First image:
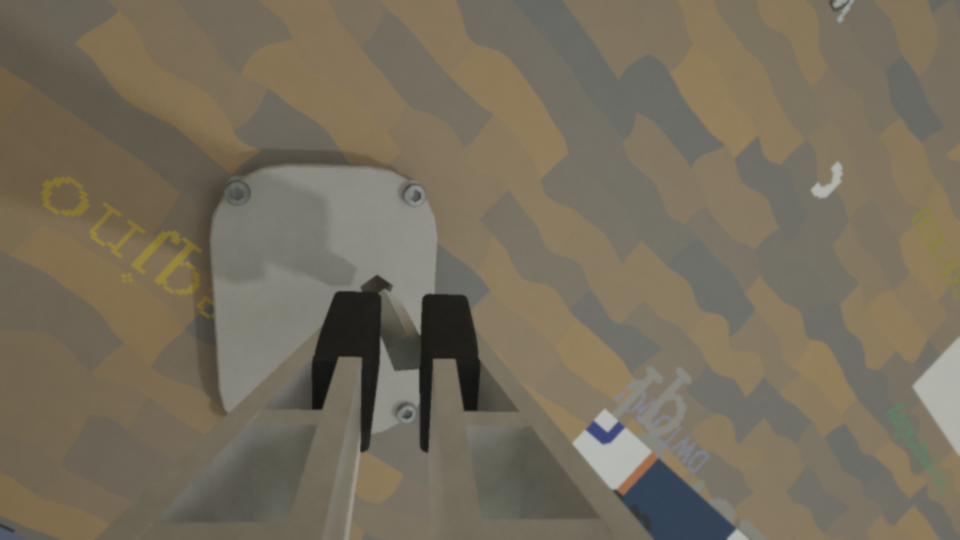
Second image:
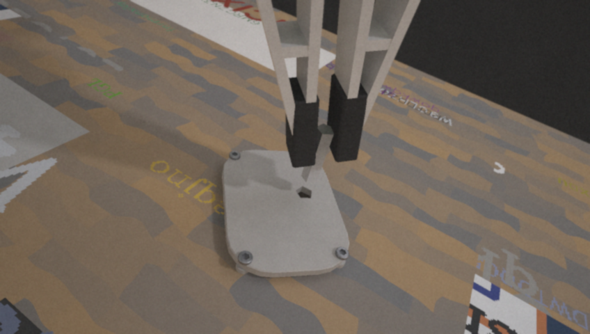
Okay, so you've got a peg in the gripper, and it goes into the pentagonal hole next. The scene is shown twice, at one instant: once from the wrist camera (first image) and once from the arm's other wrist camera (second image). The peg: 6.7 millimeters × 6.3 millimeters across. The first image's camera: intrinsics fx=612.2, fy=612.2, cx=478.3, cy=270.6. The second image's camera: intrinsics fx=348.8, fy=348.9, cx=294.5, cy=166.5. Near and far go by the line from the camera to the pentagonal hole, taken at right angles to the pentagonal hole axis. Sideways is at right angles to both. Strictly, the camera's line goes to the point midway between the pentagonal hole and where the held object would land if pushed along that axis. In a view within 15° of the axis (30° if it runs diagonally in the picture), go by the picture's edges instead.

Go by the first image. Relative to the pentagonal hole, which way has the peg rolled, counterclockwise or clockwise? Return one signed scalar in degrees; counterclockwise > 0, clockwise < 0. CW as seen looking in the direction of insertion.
0.0

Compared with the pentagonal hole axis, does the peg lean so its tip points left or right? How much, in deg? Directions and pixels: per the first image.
right, 0.3°
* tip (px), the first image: (383, 304)
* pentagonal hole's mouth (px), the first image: (376, 290)
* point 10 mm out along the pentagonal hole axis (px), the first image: (384, 307)
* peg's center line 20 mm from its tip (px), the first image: (402, 345)
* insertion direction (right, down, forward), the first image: [-0.30, -0.29, 0.91]
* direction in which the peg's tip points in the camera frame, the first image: [-0.30, -0.30, 0.91]
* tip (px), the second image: (309, 177)
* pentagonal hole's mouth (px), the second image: (304, 192)
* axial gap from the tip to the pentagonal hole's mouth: 8.7 mm
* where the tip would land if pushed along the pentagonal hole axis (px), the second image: (304, 192)
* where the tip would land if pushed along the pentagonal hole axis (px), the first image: (377, 291)
